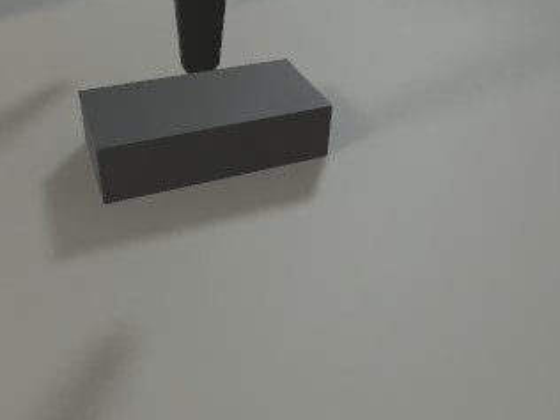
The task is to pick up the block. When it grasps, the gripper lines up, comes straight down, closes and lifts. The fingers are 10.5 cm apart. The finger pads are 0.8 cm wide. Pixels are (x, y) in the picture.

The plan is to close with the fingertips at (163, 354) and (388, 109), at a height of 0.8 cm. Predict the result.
The fingers miss it, and close on air.
